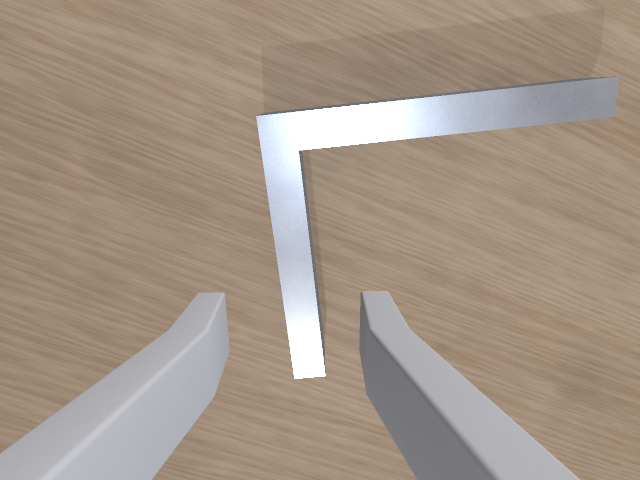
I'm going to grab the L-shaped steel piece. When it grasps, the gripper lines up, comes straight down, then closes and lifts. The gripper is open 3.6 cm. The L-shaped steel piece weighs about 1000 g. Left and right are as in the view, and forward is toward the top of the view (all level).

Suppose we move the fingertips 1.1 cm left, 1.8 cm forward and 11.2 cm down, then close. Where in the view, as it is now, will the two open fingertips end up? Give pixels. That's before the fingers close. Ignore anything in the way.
(245, 178) and (317, 177)

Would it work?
Yes
